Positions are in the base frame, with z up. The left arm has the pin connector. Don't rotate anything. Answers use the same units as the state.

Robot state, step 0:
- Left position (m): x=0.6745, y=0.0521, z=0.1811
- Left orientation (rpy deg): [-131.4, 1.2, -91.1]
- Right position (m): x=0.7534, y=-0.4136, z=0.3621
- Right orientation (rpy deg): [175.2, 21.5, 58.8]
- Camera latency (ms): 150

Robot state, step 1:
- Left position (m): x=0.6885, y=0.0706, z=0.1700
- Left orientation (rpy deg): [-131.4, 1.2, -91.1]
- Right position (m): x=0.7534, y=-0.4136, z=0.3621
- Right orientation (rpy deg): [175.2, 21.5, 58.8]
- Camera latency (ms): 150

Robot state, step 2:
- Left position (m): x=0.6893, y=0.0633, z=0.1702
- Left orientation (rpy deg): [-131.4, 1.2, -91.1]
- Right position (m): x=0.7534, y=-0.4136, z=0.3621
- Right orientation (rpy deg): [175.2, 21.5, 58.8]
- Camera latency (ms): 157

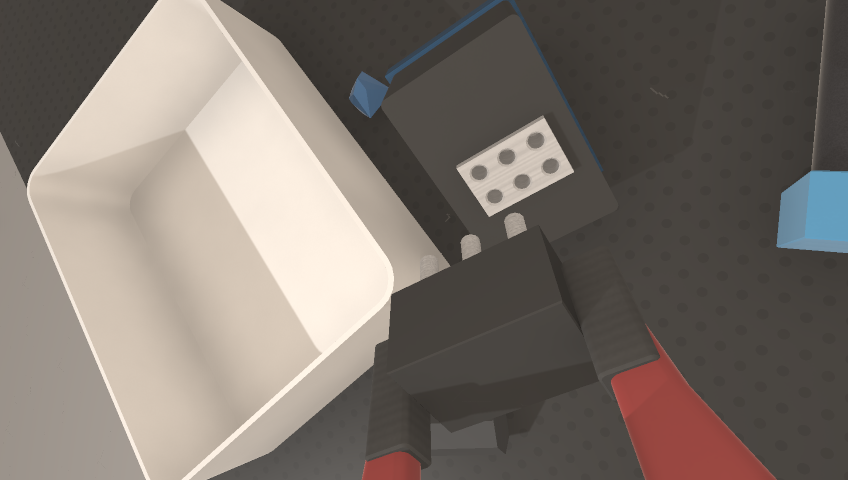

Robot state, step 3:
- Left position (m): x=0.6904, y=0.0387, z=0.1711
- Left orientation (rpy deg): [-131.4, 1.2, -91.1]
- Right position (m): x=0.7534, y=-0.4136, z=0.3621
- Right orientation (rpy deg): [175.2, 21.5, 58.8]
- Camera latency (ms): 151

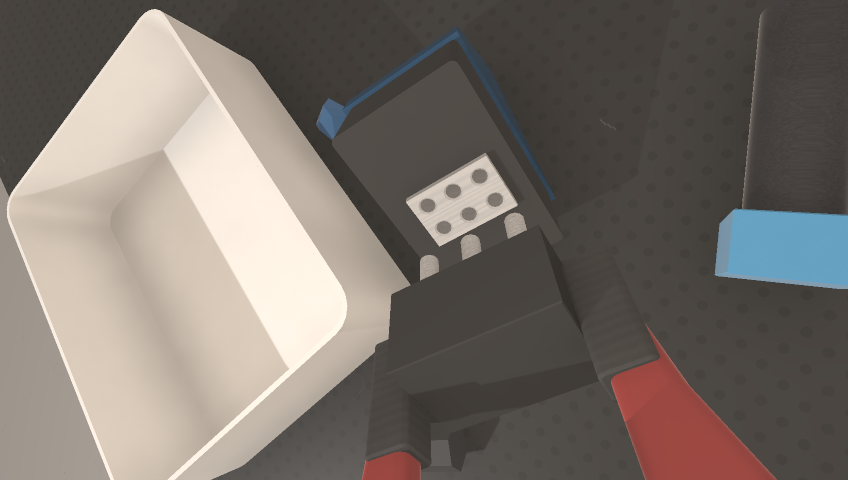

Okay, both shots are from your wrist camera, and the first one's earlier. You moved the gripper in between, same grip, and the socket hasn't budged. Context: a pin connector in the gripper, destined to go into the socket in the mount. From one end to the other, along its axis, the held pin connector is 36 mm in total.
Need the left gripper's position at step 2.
x=0.6893, y=0.0633, z=0.1702
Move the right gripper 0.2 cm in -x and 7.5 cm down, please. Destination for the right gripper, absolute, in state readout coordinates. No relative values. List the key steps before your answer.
Now at x=0.7534, y=-0.4136, z=0.3621
Move by x=-0.0020, y=0.0000, z=-0.0750
x: 0.7534 - 0.0020 = 0.7514
y: -0.4136 + 0.0000 = -0.4136
z: 0.3621 - 0.0750 = 0.2871
Answer: x=0.7514, y=-0.4136, z=0.2871
